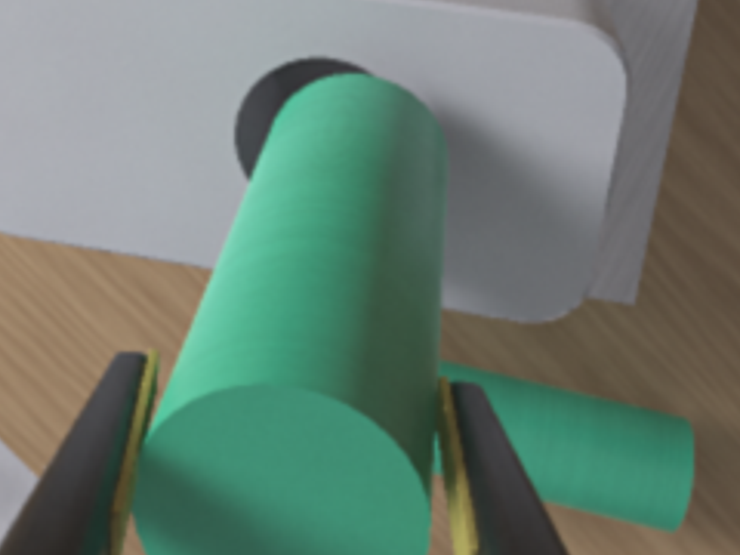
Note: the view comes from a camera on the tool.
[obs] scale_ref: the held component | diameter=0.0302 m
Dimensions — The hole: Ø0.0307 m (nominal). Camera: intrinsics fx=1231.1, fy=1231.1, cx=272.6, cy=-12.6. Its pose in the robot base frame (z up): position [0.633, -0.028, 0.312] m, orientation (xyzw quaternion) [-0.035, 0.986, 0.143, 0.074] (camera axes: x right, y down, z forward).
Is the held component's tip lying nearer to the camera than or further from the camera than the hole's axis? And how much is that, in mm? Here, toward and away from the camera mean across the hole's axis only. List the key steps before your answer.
Tip at (357, 159), hole at (322, 141)
Gap along the axis ≈ 6.5 mm
Pushed straight in, it lands at (360, 143)
Its miss has a component of 8.0 px nearer to the camera
Scale that way ≈ 5.36 px/mm
Offset = 8.0 / 5.36 = 1.5 mm
So: Nearer, 1.5 mm
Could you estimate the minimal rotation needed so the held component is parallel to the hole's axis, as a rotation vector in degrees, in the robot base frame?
[0, 0, 0]
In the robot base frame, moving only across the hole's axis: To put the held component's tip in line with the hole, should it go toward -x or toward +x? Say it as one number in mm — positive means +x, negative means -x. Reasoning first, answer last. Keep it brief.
Move to the right ≈ -6.5 mm, along [-0.99, 0.17, 0.00]
Move further from the camera ≈ 1.5 mm, along [0.17, 0.99, 0.00]
x: -6.5 × -0.99 + 1.5 × 0.17 = 6.7 mm
So: 6.7
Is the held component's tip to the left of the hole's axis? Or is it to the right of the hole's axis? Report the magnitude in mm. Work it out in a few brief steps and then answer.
Tip at (357, 159), hole at (322, 141)
Gap along the axis ≈ 6.5 mm
Pushed straight in, it lands at (360, 143)
Its miss has a component of 38.1 px to the right
Scale that way ≈ 5.86 px/mm
Offset = 38.1 / 5.86 = 6.5 mm
So: Right, 6.5 mm
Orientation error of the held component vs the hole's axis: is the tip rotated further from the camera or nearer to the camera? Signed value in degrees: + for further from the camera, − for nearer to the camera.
0
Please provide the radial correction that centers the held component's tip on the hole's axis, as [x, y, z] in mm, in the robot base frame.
[6.7, 0.4, 0.0]
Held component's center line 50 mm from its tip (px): (321, 320)
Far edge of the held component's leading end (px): (336, 237)
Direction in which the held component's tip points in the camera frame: [0.16, -0.28, 0.95]
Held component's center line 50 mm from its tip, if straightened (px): (321, 320)
